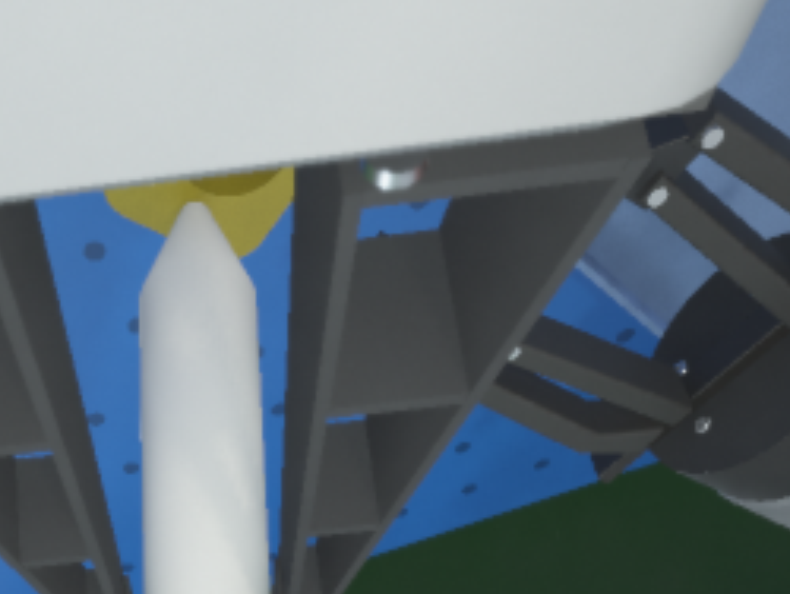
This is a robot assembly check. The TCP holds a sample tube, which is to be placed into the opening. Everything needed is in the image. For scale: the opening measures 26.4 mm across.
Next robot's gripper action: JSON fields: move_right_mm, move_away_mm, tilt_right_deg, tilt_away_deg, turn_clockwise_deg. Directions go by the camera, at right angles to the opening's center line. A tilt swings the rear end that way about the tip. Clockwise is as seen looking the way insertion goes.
{"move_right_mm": 12.3, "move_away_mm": -11.7, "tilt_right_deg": 8, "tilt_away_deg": -5, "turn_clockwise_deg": 0}
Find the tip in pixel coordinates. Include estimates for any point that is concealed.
[194, 213]
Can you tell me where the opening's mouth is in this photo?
[237, 138]
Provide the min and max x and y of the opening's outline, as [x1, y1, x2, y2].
[176, 72, 298, 196]
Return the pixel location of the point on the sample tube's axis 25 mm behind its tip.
[197, 309]
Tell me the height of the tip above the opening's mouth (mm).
2.8
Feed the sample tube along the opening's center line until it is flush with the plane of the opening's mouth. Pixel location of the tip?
[193, 204]
